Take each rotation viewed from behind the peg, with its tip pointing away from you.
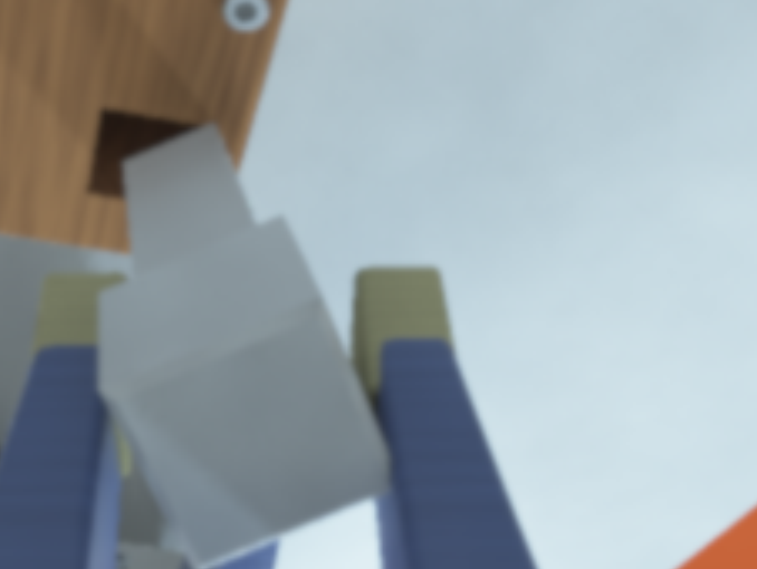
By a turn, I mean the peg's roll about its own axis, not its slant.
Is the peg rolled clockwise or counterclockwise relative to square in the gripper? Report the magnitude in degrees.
counterclockwise, 21°
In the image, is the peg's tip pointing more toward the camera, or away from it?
away
